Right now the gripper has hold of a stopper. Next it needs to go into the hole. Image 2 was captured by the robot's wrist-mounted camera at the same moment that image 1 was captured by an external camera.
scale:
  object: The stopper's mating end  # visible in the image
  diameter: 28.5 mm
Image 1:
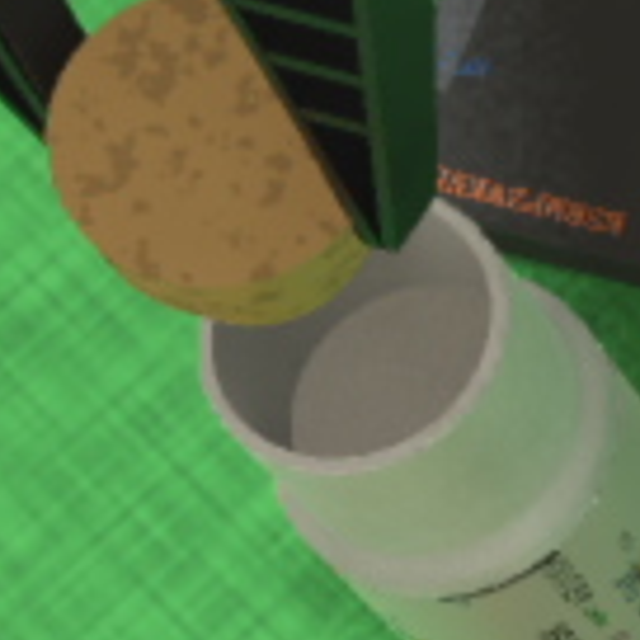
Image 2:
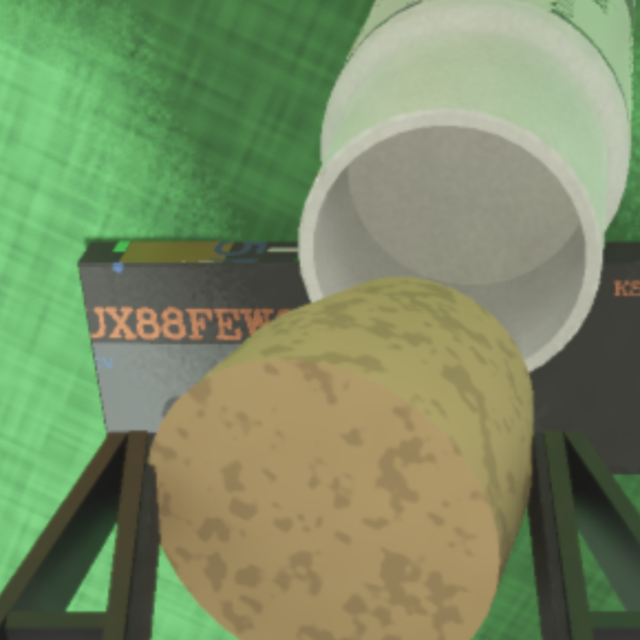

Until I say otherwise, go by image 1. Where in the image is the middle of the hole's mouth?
(351, 326)
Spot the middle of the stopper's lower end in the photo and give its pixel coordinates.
(255, 217)
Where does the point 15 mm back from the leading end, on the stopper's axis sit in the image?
(231, 167)
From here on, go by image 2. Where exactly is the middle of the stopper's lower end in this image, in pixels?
(415, 389)
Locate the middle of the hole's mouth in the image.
(447, 258)
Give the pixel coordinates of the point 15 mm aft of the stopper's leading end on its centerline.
(358, 470)
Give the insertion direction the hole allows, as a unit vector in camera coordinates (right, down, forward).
[0.16, -0.55, 0.82]
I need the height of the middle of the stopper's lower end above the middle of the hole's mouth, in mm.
28.9
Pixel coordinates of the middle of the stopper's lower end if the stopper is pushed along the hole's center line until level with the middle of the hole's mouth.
(447, 258)
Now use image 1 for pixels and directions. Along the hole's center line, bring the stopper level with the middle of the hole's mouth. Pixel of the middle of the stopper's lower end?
(351, 325)
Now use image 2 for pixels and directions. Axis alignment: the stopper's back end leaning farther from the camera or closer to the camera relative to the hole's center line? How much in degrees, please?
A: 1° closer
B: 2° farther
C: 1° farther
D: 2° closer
B
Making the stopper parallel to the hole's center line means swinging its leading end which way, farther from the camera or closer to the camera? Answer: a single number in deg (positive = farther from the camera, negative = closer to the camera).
2
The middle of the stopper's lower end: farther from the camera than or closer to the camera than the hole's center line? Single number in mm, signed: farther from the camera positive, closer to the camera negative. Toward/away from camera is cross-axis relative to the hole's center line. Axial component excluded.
0.0
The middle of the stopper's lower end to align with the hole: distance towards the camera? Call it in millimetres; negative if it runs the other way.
0.0
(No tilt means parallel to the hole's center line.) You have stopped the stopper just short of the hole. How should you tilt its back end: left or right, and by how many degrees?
Right, 12°
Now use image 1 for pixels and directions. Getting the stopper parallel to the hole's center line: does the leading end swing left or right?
Right
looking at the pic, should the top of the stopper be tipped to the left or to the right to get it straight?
left
